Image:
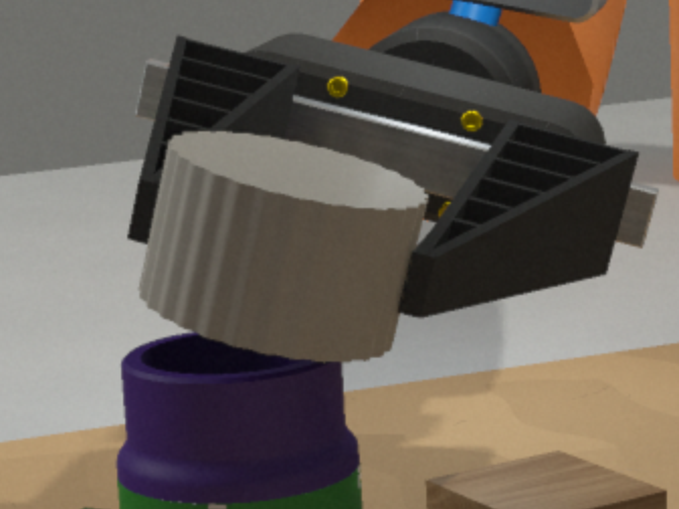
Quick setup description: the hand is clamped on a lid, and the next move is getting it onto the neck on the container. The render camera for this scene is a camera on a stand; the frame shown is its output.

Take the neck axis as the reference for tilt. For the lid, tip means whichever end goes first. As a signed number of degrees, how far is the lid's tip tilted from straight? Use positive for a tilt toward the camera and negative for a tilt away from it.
-3°
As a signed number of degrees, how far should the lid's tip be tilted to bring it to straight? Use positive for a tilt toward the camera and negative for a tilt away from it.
+3°
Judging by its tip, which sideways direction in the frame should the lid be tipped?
Right
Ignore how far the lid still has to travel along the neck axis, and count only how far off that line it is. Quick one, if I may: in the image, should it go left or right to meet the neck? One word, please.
left
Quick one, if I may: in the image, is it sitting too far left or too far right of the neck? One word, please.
right
